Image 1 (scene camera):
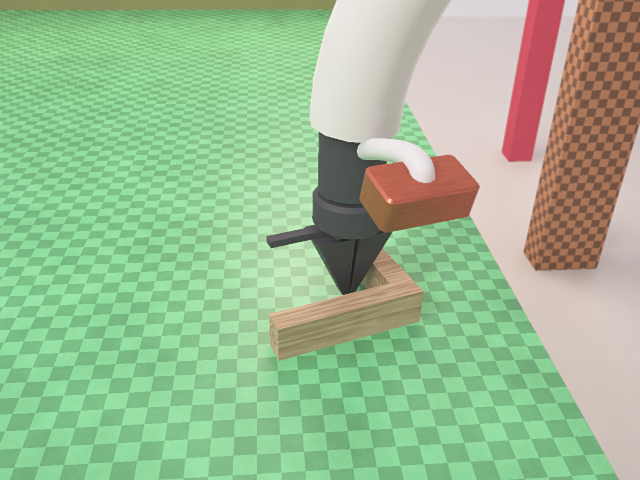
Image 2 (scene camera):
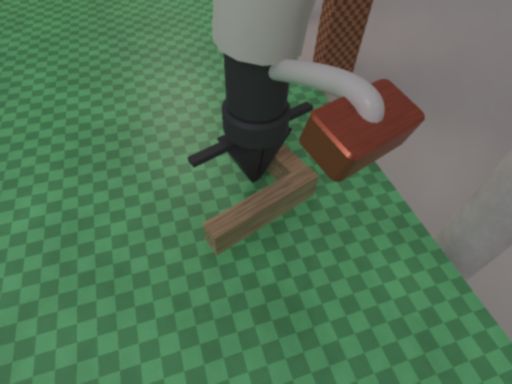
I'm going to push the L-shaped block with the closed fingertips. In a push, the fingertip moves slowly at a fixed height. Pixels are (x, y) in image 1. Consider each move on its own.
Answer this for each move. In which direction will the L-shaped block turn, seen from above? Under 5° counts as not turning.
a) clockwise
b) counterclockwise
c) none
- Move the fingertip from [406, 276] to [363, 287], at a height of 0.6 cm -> b
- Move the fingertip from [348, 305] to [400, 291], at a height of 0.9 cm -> c
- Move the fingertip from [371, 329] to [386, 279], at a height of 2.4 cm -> b
